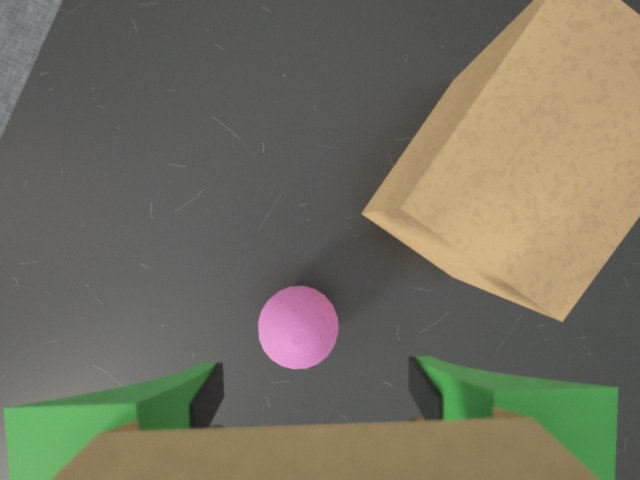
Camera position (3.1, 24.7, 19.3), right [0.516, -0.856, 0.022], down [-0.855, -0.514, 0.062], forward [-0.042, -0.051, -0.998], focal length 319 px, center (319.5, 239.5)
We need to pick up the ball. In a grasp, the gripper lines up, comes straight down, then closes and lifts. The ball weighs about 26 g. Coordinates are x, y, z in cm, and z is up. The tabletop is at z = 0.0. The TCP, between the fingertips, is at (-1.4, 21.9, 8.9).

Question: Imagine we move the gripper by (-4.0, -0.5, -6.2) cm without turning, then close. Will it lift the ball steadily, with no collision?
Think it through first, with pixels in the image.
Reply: Open fingertips: (226, 389) and (341, 385)
Their height above the table: 2.7 cm
Way in: clear.
Between the pads: nothing. They close 0.4 cm to the side of it.
Answer: No.

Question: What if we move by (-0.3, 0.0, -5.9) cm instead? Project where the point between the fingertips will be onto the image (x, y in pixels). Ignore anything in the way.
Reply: (312, 325)
